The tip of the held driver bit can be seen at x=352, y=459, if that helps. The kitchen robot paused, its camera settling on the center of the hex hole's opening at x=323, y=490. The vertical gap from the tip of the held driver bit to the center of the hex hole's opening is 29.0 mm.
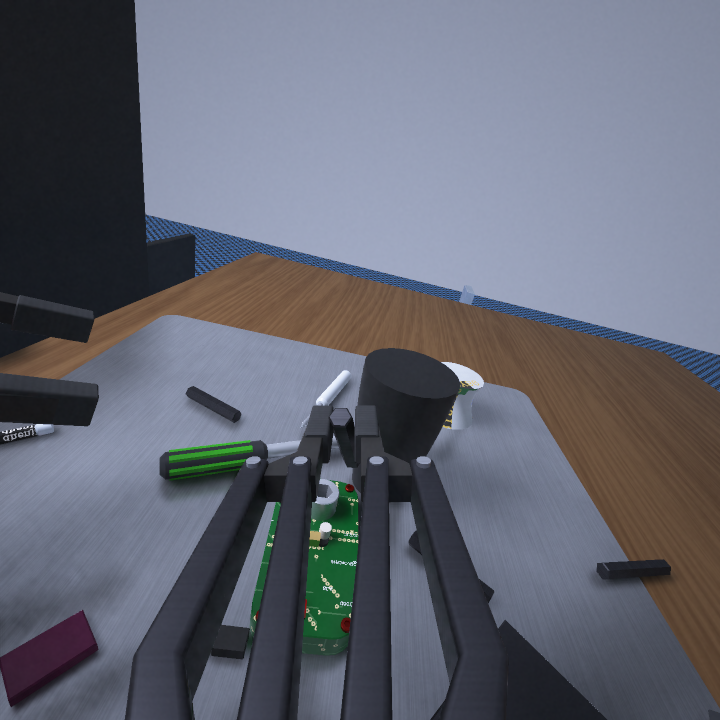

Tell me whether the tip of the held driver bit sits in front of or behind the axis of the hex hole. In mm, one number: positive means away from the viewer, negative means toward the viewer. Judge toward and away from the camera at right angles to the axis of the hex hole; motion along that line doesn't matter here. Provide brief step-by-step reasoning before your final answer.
Tip at x=352, y=459, hex hole at x=323, y=490
Gap along the axis ≈ 29.0 mm
Pushed straight in, it lands at x=342, y=500
Its miss has a component of 5.1 px toward the viewer
Scale that way ≈ 1.44 px/mm
Offset = 5.1 / 1.44 = 3.5 mm
Final answer: -3.5
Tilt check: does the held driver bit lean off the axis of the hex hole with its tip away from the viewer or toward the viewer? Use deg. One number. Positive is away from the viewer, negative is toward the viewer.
31
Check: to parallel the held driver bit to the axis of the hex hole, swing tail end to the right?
yes
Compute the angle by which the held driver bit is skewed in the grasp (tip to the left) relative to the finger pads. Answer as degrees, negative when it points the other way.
-5
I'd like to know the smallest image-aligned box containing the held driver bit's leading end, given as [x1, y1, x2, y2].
[344, 452, 360, 467]
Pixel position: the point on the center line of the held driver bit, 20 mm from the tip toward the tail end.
x=348, y=444
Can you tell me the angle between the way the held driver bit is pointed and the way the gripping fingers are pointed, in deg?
53°
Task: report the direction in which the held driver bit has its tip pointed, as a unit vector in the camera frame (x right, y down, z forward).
[0.09, 0.57, 0.82]
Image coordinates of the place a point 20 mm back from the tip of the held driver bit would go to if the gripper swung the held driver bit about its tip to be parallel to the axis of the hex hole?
x=360, y=428
